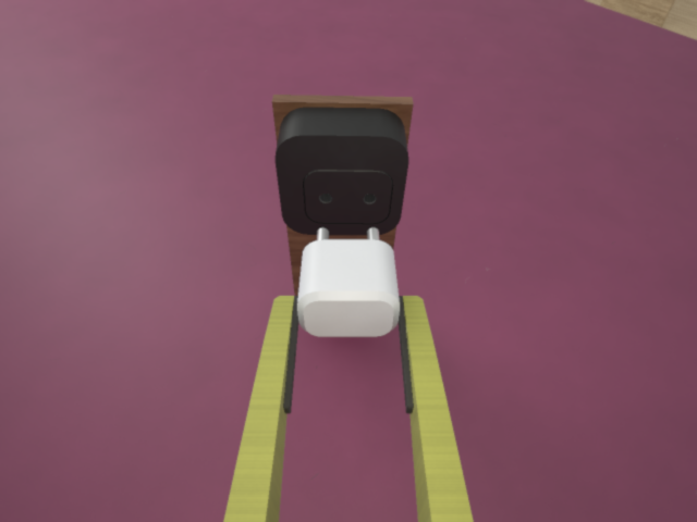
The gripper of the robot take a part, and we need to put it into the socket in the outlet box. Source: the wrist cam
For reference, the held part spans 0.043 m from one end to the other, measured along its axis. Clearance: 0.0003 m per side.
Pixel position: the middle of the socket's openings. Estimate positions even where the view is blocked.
(347, 198)

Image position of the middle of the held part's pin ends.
(348, 231)

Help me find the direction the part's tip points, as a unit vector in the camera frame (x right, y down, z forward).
[0.00, -0.68, 0.73]

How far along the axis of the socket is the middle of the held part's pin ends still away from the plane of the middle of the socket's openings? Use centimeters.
2.75 cm

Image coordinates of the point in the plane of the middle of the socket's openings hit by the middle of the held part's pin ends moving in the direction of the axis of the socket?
(348, 185)

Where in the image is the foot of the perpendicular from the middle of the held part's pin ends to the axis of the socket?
(347, 244)

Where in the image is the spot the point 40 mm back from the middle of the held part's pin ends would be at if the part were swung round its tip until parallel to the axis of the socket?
(347, 319)

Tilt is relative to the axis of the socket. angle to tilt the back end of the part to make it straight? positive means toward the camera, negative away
-5.8°

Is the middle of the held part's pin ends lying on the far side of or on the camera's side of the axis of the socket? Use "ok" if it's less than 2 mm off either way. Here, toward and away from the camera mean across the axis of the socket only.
camera's side

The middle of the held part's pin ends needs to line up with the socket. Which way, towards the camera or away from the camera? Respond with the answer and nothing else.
away
